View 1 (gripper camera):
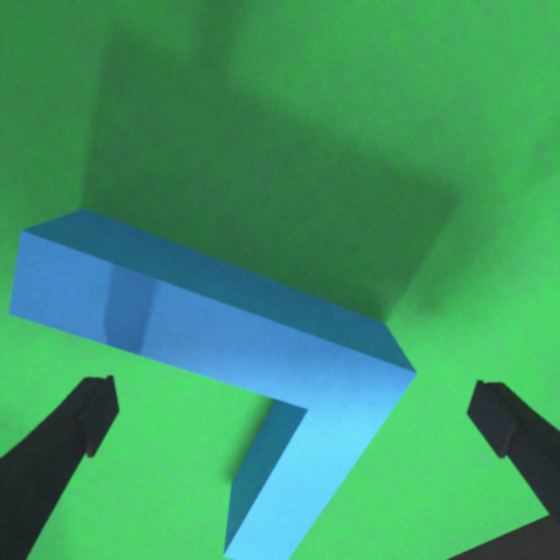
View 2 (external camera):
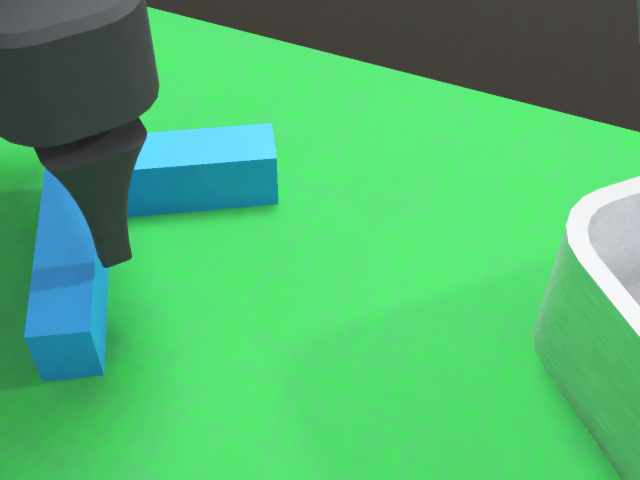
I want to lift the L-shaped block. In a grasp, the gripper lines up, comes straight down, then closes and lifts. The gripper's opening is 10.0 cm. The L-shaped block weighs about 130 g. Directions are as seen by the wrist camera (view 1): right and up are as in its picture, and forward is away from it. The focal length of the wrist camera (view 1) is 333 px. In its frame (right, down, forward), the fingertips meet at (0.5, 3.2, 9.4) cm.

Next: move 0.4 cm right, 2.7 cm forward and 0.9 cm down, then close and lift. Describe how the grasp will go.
It's held firmly, and lifts cleanly.

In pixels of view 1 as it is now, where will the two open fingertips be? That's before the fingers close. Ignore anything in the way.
(165, 393) and (439, 396)

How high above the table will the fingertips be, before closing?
1.6 cm

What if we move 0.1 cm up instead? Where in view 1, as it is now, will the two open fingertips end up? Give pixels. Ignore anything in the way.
(117, 389) and (470, 393)
